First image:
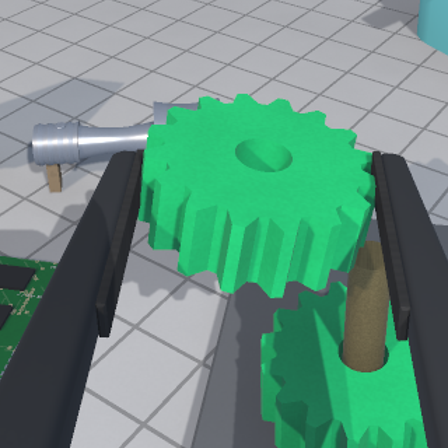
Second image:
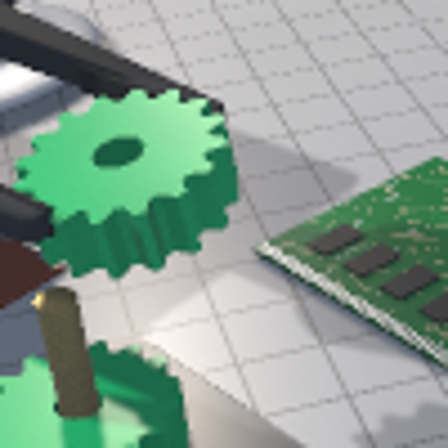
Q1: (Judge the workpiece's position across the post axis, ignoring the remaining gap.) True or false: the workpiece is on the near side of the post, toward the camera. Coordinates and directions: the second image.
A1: False
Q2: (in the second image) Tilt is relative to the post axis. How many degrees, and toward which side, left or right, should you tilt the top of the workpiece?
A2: 7 degrees, right
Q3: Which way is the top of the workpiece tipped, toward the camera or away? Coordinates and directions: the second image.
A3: toward
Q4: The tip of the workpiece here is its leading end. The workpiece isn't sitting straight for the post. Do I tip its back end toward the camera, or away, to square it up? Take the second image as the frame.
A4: Away
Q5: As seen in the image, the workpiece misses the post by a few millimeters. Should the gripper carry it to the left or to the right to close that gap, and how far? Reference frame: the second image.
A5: To the left, 19.0 mm
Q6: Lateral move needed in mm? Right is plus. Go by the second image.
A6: -19.0 mm
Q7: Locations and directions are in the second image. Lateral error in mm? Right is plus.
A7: 19.0 mm
